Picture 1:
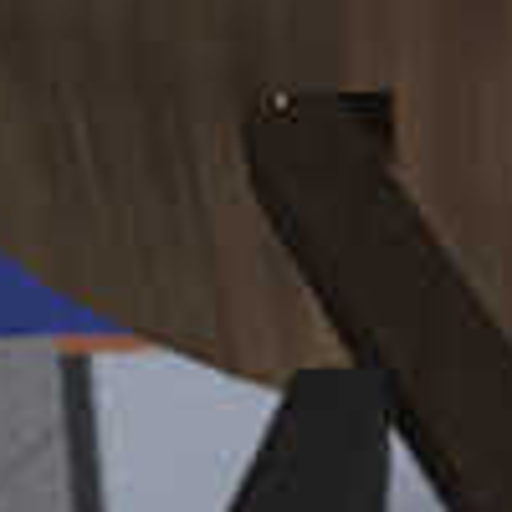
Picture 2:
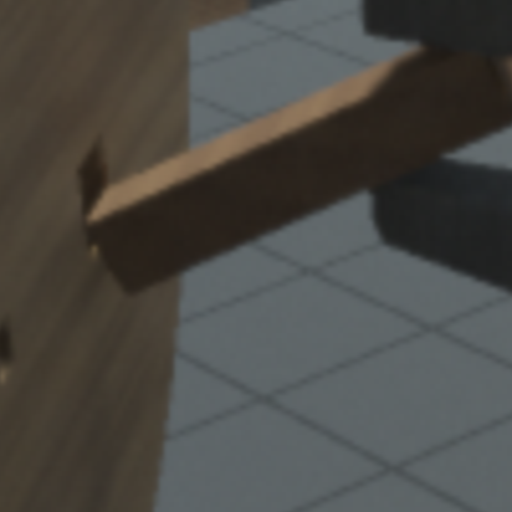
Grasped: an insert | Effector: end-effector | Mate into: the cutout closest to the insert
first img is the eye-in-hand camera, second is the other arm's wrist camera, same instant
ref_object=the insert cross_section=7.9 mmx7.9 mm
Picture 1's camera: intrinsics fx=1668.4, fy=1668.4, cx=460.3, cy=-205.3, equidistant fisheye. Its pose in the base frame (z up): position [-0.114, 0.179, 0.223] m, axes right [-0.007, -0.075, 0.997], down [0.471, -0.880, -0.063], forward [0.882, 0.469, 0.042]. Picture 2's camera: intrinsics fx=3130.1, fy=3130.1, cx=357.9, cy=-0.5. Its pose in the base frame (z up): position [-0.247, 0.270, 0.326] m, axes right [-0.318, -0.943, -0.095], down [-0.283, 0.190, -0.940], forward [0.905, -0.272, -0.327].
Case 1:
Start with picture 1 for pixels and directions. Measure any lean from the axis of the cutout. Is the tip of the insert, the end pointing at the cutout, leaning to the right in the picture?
No

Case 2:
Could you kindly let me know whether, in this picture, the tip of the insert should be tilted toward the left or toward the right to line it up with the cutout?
The tip should be tilted toward the right.

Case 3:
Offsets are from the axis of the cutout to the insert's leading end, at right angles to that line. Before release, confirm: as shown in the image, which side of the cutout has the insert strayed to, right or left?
Left

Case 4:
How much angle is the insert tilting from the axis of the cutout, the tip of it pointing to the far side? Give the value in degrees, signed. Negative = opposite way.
+3

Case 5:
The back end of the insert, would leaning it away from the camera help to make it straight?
Yes

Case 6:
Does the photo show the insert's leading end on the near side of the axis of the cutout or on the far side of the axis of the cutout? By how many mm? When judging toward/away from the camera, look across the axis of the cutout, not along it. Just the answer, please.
1.3 mm to the near side

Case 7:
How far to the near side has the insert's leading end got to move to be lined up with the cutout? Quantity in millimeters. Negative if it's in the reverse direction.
-1.3
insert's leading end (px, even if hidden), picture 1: (289, 135)
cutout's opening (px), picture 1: (341, 132)
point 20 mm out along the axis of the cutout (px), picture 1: (346, 327)
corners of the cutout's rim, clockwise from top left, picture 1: (284, 98), (390, 92), (395, 165), (294, 171)
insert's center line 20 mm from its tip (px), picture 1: (399, 308)
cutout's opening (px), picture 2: (95, 197)
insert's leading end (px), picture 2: (113, 244)
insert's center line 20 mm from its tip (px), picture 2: (300, 159)
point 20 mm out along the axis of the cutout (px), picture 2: (309, 192)
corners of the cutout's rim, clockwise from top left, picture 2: (101, 137), (112, 220), (90, 257), (79, 172)
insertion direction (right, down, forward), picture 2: [-0.98, 0.03, 0.19]
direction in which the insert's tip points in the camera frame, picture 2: [-0.86, 0.40, 0.31]
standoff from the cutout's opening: 1.6 mm
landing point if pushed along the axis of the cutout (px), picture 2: (97, 244)
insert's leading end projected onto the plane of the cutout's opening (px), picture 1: (289, 121)
